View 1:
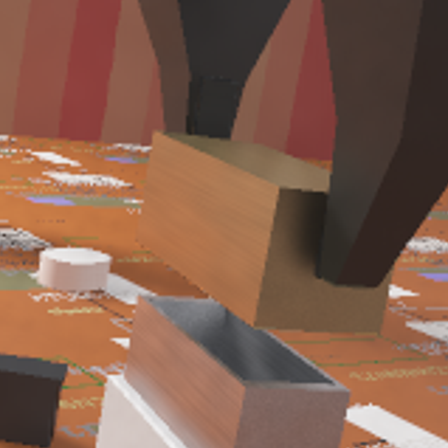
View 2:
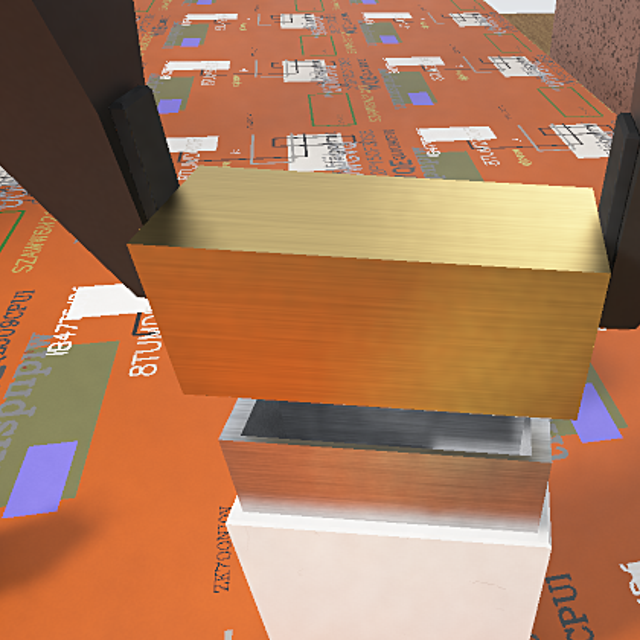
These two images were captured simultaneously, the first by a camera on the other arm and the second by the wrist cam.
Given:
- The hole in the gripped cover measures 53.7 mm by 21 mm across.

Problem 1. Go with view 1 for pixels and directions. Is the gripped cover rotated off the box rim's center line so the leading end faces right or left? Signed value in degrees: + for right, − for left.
0

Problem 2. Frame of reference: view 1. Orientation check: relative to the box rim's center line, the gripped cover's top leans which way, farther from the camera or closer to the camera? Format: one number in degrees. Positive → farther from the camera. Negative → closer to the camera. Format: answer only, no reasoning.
0

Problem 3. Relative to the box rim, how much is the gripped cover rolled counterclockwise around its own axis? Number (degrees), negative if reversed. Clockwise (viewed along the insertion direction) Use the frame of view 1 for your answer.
0
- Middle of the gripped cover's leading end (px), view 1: (245, 284)
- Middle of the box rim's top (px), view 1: (234, 338)
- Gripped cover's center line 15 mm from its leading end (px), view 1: (260, 206)
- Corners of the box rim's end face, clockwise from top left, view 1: (137, 294), (226, 300), (351, 391), (245, 387)
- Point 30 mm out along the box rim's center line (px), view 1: (263, 181)
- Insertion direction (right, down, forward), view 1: [-0.17, 0.97, 0.17]
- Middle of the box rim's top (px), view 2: (392, 409)
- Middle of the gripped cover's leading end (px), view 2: (390, 358)
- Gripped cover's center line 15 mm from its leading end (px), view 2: (385, 271)
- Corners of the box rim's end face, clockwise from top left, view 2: (255, 362), (547, 381), (552, 462), (218, 439)
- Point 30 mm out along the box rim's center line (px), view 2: (383, 240)
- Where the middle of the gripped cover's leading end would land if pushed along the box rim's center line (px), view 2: (393, 408)
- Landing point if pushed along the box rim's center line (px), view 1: (235, 338)
